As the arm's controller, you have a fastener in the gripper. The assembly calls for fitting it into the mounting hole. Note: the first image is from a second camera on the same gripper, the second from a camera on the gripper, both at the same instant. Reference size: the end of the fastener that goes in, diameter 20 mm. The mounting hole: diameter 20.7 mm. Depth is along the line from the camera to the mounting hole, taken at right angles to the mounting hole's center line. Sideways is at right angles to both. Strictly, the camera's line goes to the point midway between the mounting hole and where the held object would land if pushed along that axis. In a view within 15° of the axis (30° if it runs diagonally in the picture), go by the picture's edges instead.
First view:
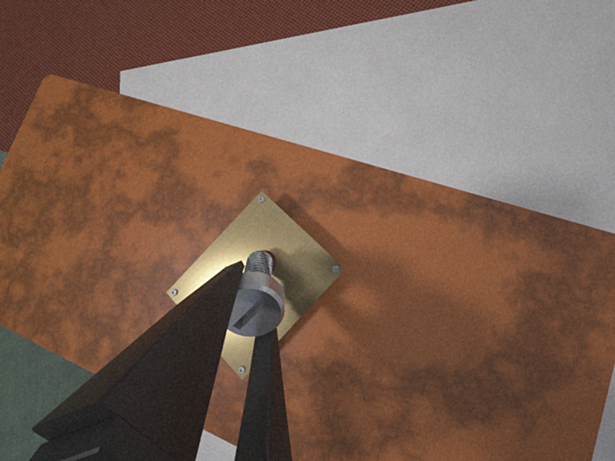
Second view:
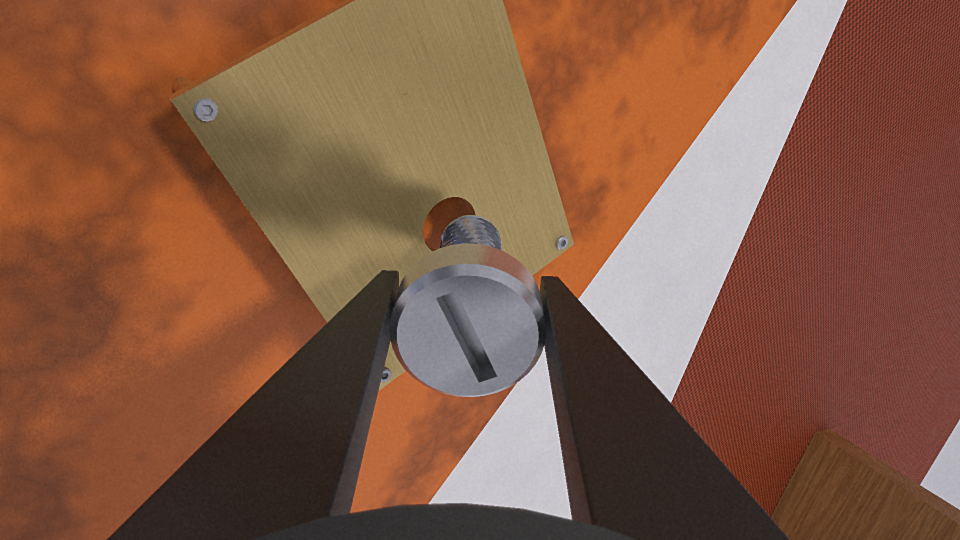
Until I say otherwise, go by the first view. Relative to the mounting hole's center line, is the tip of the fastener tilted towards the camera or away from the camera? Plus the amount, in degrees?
13° away
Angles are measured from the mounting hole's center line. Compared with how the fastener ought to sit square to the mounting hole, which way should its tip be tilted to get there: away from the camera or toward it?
Toward it
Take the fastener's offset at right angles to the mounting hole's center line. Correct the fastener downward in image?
Yes
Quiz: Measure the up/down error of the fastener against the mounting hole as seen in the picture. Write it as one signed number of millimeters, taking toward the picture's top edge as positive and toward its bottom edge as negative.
+1 mm
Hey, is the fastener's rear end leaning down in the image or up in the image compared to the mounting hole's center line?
down
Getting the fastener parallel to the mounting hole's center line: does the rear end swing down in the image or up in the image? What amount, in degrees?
31° up
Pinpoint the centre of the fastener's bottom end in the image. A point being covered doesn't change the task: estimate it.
(260,261)
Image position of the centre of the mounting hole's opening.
(264,262)
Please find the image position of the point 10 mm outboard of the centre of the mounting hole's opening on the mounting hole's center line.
(260,262)
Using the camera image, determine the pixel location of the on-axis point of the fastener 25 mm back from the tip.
(256,280)
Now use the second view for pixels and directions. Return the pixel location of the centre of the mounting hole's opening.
(449,226)
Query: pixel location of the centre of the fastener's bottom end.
(471,242)
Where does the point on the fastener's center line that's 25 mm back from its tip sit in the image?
(469,277)
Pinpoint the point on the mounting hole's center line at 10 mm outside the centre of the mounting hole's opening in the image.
(465,237)
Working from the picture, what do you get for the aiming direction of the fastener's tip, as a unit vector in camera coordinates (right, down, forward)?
[0.00, -0.44, 0.90]
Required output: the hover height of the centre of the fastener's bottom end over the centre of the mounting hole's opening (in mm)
12
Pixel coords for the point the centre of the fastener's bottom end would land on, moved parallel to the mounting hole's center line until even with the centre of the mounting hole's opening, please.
(451,228)
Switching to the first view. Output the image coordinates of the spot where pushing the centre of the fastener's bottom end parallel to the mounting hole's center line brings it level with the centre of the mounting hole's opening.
(264,261)
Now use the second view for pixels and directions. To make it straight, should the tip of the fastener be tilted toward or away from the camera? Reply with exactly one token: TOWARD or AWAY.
TOWARD
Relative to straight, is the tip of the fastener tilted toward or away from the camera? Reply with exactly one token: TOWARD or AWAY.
AWAY
